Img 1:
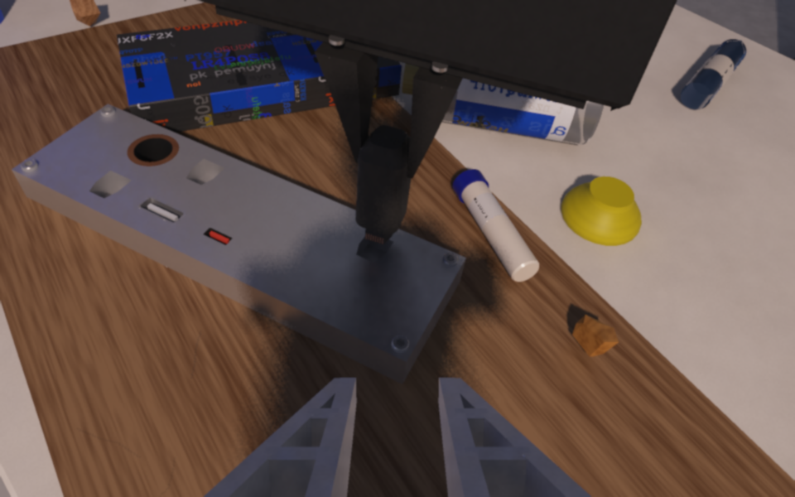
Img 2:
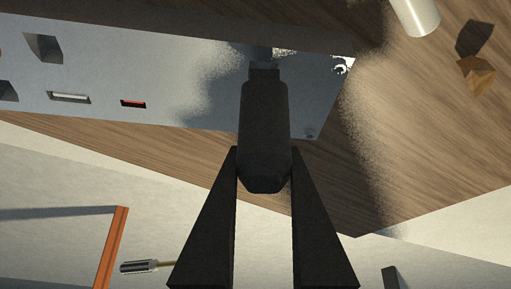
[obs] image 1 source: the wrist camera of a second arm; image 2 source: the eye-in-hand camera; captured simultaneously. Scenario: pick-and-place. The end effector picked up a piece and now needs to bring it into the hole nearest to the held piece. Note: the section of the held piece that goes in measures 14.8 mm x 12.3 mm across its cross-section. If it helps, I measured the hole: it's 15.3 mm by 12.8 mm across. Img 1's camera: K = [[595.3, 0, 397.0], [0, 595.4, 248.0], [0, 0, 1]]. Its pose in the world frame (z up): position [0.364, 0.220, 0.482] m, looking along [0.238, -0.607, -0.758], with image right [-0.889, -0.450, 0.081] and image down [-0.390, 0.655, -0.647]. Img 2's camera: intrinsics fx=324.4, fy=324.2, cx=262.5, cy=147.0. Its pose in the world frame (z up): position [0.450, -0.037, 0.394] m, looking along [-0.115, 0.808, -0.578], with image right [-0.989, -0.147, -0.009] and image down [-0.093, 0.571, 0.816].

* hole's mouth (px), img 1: (373, 247)
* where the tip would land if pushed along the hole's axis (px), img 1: (378, 242)
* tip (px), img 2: (264, 81)
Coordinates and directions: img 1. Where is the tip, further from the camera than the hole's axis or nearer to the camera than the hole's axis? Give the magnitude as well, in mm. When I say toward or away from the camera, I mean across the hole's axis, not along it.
further, 3.0 mm
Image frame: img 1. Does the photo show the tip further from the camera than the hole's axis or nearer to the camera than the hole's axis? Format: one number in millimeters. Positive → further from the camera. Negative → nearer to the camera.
+3.0
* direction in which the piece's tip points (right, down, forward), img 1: [-0.09, 0.66, 0.75]
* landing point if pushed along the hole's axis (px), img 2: (264, 69)
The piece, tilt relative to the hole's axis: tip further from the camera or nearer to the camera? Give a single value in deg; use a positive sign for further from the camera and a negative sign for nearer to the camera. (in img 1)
-1
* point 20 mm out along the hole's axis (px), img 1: (375, 216)
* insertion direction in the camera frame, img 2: [0.01, -0.82, 0.58]
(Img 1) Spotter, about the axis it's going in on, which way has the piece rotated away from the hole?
Counterclockwise
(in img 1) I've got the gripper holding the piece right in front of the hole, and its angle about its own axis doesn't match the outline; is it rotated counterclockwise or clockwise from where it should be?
It's rotated 8° counterclockwise from where it should be.
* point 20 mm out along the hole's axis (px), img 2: (261, 107)
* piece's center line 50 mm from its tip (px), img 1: (388, 139)
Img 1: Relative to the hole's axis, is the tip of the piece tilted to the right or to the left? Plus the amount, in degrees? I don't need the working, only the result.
0°
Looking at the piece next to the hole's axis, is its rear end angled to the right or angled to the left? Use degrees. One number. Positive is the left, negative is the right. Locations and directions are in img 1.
0
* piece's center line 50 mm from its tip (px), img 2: (263, 181)
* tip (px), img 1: (379, 230)
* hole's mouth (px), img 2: (261, 75)
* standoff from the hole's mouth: 8.1 mm
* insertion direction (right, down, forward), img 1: [-0.08, 0.65, 0.76]
